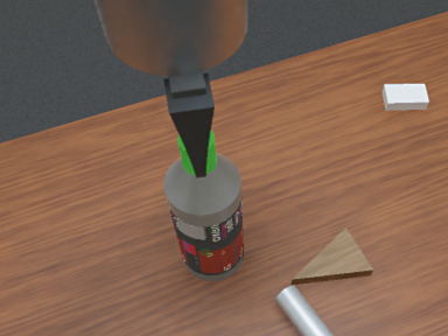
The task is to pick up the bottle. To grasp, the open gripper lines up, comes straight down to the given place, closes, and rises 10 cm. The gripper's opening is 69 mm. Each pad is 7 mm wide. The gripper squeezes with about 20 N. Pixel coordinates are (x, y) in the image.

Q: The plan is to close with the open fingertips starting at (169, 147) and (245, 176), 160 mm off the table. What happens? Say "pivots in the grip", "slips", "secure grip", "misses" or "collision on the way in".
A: secure grip
